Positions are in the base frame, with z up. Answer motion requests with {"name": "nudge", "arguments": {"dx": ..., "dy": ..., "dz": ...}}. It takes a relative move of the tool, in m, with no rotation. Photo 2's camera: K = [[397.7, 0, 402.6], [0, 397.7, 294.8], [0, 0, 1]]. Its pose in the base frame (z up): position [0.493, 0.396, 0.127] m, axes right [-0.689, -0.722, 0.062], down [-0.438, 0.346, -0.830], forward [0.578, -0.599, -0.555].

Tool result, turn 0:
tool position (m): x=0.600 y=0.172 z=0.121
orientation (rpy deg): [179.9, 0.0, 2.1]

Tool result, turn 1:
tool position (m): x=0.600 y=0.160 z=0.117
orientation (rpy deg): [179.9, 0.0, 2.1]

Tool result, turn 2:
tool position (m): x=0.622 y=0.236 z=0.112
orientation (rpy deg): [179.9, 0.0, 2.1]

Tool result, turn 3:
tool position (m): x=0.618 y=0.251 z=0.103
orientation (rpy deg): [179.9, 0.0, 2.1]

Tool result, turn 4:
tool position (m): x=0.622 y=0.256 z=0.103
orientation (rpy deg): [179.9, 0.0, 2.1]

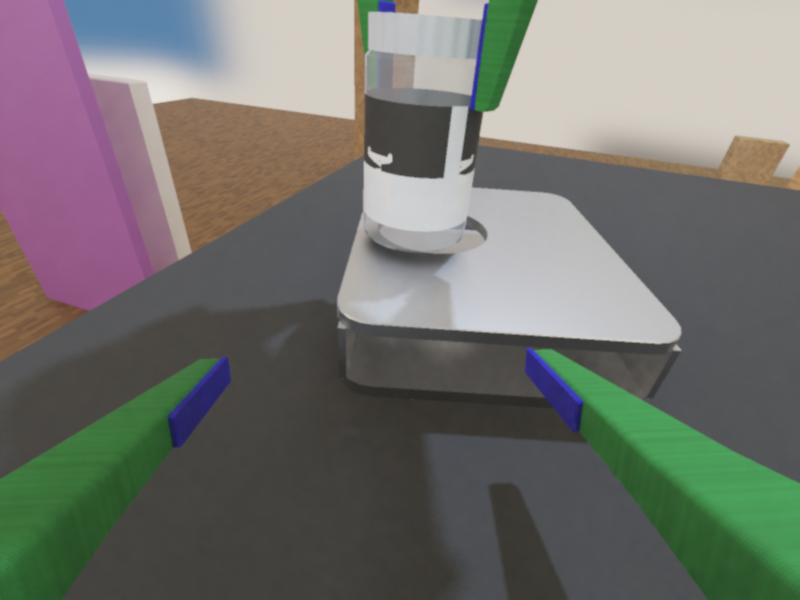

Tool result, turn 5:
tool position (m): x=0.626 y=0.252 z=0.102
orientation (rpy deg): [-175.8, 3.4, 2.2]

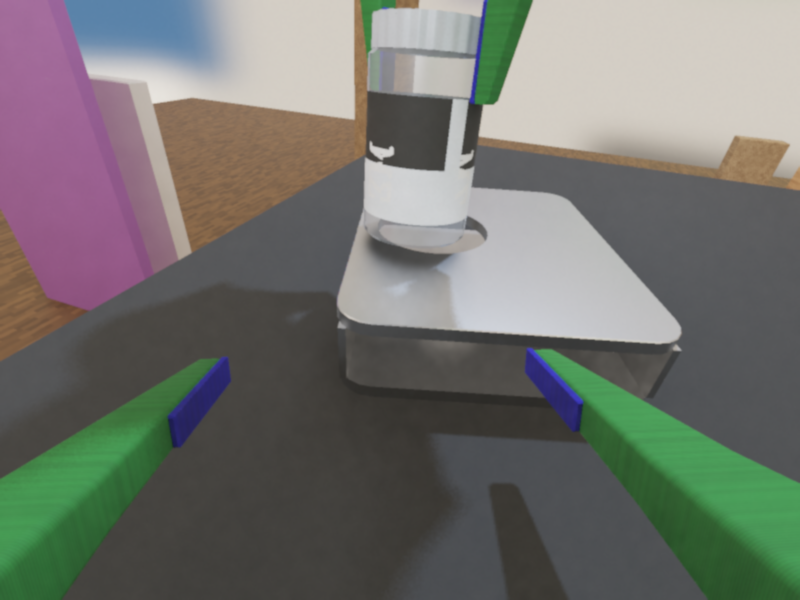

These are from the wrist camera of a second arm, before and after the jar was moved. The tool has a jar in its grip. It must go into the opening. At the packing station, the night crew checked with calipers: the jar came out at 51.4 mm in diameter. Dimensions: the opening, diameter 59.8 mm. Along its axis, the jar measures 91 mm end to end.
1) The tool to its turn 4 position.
{"name": "nudge", "arguments": {"dx": -0.004, "dy": 0.004, "dz": 0.001}}
